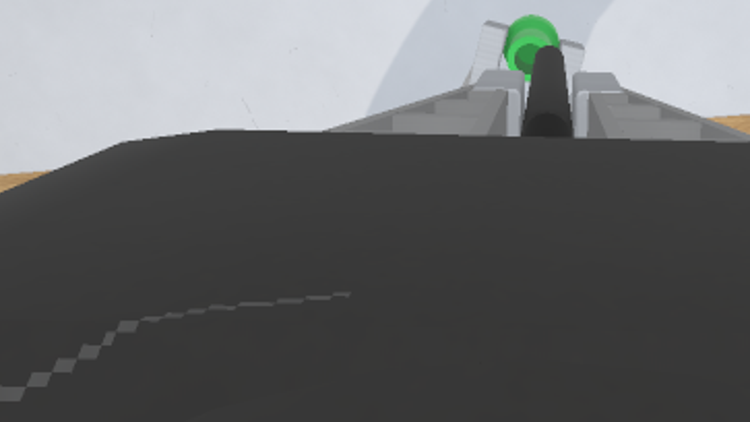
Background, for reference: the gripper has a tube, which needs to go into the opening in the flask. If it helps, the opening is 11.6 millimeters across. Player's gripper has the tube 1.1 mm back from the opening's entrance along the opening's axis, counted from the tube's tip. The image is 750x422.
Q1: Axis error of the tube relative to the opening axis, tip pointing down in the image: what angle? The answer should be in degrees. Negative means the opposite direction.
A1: 0
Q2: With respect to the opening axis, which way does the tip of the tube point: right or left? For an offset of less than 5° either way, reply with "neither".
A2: neither
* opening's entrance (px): (529, 59)
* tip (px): (549, 59)
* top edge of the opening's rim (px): (529, 43)
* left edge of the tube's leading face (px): (534, 59)
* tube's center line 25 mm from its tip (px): (548, 69)
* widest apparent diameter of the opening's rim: 31 px
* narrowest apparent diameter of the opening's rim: 31 px
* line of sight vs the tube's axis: 7°
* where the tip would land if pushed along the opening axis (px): (549, 59)
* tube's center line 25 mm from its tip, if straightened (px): (549, 69)
